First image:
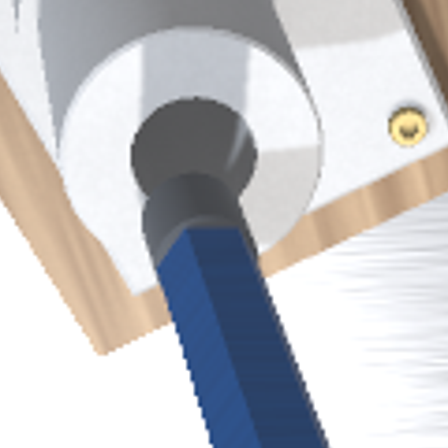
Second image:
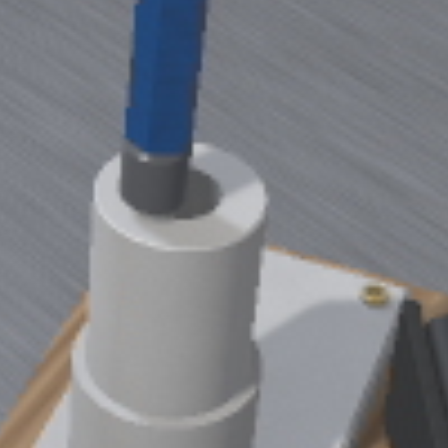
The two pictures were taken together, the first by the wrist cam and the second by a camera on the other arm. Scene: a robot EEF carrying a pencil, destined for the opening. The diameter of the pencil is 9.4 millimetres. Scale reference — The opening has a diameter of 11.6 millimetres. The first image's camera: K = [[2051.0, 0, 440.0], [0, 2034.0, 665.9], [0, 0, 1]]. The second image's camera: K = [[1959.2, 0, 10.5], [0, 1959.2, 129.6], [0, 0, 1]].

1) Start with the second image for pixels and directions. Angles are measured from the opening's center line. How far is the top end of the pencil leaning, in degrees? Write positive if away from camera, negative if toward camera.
-2°

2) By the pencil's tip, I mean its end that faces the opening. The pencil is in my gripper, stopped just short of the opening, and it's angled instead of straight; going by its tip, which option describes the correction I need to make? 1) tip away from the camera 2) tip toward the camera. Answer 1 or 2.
2

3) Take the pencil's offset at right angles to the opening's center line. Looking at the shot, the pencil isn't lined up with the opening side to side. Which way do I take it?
Right

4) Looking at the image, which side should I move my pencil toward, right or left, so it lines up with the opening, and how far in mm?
Right, 3.9 mm

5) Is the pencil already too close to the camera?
Yes

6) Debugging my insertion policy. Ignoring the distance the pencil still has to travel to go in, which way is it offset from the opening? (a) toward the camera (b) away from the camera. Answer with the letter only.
a
